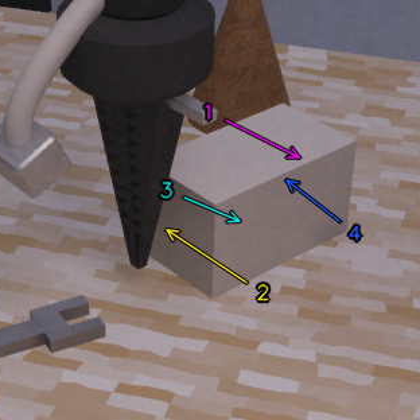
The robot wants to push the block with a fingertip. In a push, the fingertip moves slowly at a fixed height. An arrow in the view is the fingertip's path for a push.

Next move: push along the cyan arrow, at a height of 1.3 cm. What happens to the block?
It slides along with almost no turn.
